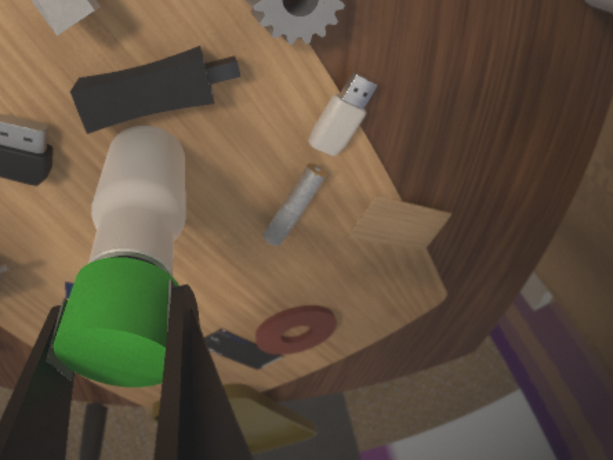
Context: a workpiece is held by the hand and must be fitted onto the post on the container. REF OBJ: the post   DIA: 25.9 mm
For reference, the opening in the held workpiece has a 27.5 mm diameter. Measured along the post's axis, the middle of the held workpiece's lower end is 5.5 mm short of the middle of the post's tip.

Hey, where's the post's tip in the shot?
[129, 279]

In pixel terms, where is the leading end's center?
[128, 293]

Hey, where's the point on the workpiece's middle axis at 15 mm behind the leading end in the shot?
[120, 334]

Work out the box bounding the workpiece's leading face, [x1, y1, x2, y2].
[75, 256, 182, 322]

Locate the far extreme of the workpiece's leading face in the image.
[124, 321]

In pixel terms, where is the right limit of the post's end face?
[170, 284]

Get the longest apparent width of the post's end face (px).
83

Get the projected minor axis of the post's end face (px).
51

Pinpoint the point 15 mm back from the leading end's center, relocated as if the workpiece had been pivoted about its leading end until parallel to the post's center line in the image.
[122, 334]

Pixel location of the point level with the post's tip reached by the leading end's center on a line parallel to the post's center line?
[130, 279]

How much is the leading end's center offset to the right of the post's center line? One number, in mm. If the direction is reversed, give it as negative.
0
